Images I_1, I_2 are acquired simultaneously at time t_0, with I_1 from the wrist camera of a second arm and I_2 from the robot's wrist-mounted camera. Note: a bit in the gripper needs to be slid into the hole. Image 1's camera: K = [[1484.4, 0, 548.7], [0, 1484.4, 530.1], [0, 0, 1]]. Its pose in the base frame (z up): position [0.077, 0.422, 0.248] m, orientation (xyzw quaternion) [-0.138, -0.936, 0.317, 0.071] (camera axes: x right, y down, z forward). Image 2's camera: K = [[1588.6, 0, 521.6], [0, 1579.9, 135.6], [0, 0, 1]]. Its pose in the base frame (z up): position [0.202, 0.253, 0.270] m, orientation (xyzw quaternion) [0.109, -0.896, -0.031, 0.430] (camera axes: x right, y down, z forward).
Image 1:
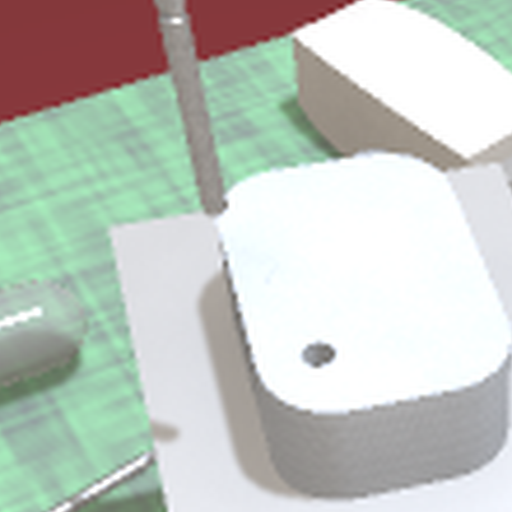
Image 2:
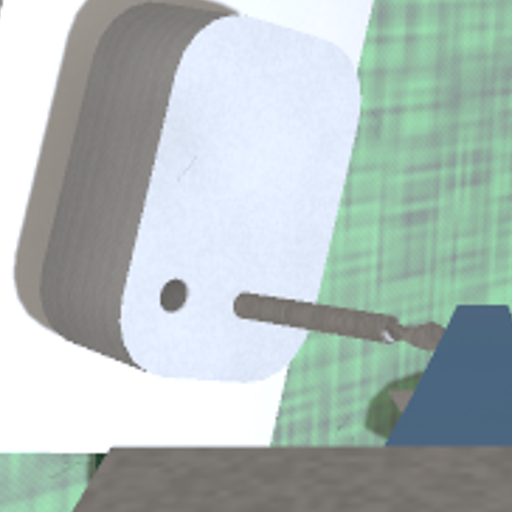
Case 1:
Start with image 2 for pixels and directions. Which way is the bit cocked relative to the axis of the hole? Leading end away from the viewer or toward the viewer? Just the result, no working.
Away

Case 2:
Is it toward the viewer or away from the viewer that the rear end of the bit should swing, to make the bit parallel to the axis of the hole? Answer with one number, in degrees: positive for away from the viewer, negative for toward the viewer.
3

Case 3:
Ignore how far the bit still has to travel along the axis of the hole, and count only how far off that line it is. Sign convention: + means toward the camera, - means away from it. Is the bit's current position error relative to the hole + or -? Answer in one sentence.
The error is +.

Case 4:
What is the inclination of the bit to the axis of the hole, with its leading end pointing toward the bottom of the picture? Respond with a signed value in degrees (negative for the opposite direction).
6

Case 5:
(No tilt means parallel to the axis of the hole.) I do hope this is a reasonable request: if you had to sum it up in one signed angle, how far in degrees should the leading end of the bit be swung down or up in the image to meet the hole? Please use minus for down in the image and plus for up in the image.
+6°
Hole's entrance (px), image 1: [318, 353]
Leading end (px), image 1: [215, 210]
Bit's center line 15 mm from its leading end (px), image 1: [192, 102]
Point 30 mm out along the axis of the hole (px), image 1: [299, 180]
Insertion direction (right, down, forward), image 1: [-0.05, 0.61, 0.79]
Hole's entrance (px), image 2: [174, 295]
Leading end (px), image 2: [241, 305]
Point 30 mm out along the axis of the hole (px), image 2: [323, 346]
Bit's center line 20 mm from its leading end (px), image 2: [354, 323]
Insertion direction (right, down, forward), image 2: [-0.76, -0.15, 0.63]
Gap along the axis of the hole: 25 mm
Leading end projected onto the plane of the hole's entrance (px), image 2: [120, 264]
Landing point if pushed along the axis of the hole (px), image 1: [239, 351]

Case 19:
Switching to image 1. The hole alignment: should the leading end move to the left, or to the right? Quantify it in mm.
Right, 11 mm

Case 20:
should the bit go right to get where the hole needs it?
yes
